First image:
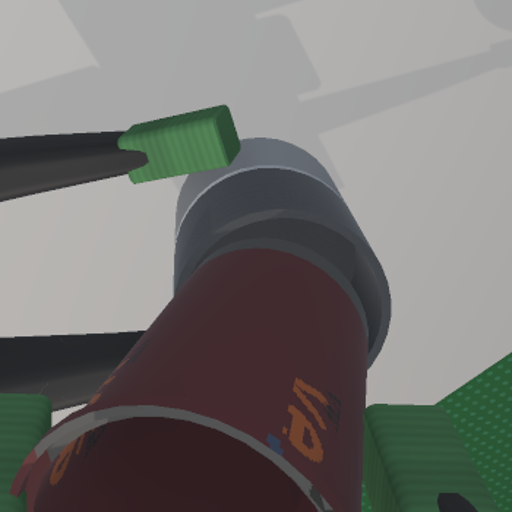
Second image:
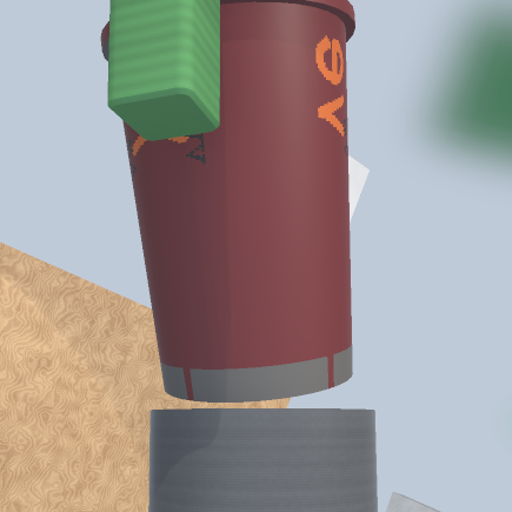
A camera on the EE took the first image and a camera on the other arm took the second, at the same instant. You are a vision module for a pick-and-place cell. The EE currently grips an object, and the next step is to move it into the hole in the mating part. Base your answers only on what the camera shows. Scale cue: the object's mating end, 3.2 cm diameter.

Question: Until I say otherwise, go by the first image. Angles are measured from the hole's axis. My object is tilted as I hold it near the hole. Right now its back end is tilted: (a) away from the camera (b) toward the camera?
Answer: b

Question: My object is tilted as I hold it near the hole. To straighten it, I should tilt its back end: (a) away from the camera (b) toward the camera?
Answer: a

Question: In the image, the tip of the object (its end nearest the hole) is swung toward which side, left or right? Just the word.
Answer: right

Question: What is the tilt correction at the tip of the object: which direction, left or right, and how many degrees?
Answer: Left, 16°
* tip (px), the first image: [271, 327]
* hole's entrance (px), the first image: [281, 312]
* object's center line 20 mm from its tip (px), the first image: [247, 391]
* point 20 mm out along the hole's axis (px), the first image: [297, 375]
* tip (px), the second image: [257, 378]
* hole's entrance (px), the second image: [261, 410]
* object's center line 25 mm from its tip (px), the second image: [244, 231]
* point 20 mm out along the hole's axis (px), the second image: [261, 296]
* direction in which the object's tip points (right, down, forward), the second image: [0.09, 0.99, 0.14]
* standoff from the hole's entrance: 5.4 mm
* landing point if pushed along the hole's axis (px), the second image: [258, 410]
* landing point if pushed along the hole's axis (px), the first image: [268, 312]
